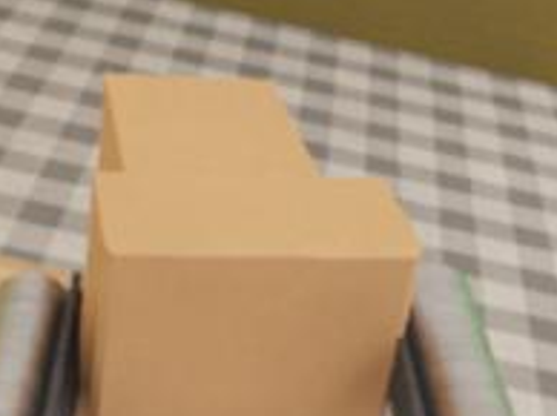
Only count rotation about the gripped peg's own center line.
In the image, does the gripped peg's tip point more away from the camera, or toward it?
away

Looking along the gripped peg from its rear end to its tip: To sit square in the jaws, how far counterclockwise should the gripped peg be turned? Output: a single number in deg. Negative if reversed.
8

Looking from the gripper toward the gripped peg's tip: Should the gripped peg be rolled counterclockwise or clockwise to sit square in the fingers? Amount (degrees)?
counterclockwise, 8°

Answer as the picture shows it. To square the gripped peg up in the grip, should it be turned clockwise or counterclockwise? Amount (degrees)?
counterclockwise, 8°
